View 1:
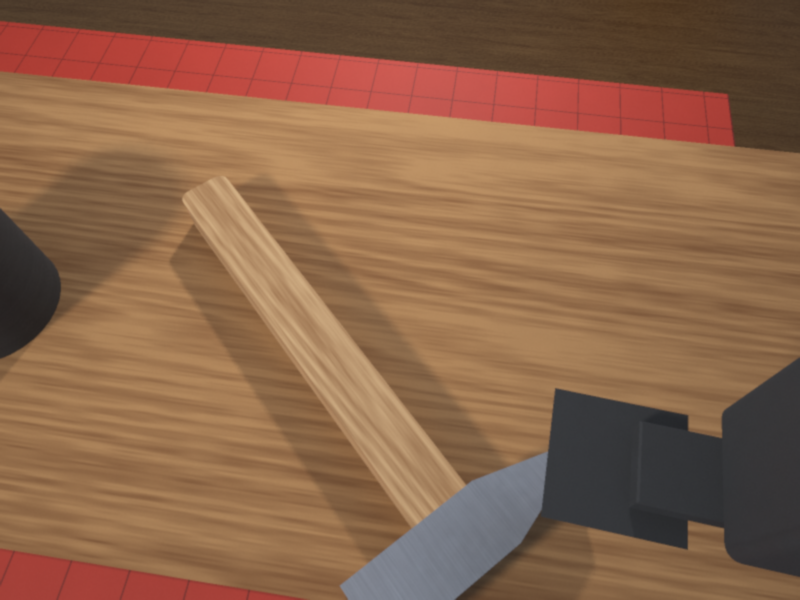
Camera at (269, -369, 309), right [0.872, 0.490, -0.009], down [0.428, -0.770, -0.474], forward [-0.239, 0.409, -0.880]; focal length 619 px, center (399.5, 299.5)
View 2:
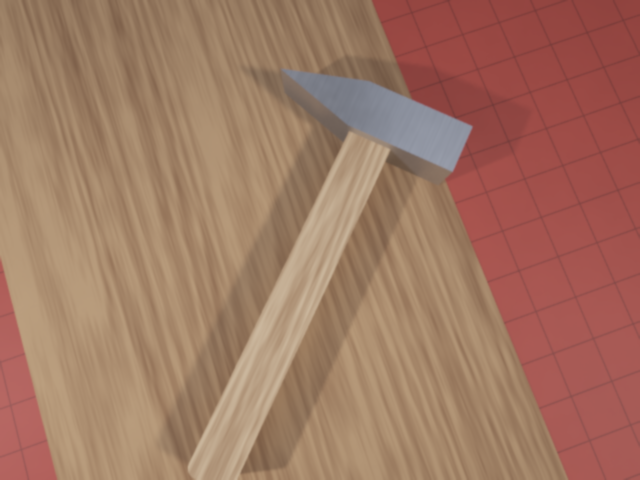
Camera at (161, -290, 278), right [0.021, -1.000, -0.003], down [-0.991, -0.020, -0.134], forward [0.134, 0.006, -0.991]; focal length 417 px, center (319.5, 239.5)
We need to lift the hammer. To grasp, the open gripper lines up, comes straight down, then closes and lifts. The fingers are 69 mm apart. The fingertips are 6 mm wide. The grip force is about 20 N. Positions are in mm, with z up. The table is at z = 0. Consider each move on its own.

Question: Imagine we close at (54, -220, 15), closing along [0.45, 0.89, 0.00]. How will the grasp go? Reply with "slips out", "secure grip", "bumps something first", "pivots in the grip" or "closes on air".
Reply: slips out

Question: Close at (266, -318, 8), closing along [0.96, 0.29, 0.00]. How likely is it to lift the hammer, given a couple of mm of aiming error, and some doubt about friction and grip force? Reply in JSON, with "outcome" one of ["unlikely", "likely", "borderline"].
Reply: {"outcome": "borderline"}
